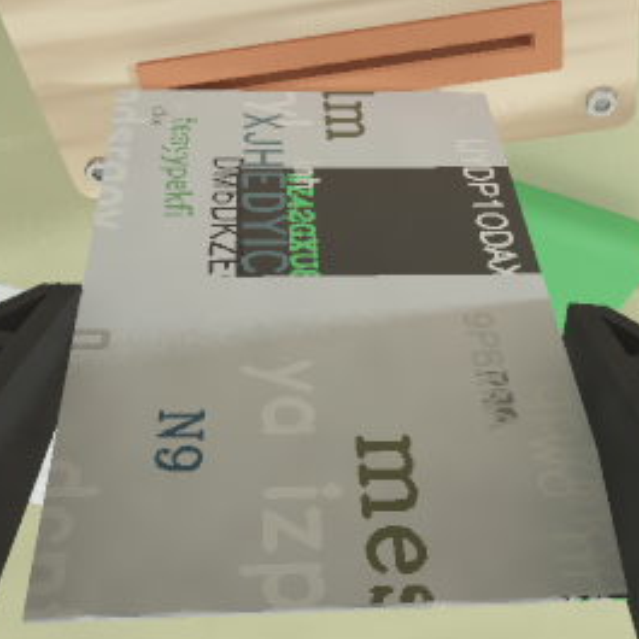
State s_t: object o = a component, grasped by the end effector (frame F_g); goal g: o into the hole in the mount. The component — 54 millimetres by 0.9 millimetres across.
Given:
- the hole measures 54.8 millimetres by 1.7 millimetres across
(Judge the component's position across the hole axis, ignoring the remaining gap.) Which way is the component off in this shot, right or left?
It's off to the left.

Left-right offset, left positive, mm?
6.4 mm

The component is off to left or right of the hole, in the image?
Left

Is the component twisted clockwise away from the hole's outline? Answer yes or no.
Yes

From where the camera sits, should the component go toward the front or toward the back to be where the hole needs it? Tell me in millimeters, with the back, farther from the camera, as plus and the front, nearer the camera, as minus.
-1.6 mm

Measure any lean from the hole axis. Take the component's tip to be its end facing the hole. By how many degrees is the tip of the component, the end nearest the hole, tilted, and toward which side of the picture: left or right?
4.4° to the left
